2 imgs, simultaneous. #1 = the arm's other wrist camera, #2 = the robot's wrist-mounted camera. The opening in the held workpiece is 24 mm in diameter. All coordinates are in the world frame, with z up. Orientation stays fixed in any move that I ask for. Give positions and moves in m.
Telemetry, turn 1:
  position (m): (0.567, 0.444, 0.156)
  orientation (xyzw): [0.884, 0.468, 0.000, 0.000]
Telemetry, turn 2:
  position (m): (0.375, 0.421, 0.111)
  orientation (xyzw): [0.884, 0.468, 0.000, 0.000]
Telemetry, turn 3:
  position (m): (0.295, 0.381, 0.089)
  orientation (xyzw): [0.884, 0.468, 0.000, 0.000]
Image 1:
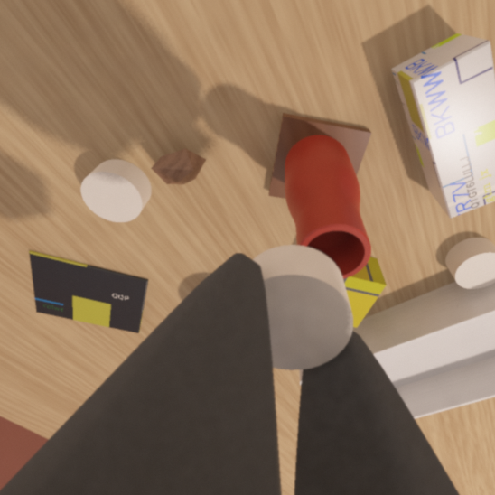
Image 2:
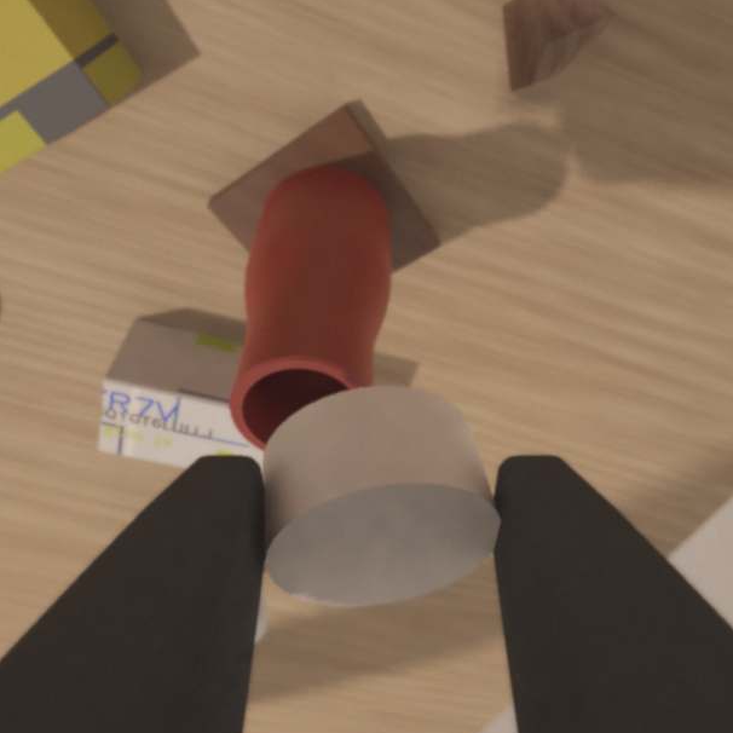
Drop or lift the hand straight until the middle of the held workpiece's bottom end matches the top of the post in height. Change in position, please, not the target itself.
(0.000, 0.000, -0.016)
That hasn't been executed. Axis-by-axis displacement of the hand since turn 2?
(-0.080, -0.040, -0.022)
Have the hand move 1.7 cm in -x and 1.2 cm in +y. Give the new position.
(0.278, 0.393, 0.089)
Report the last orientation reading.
[0.884, 0.468, 0.000, 0.000]
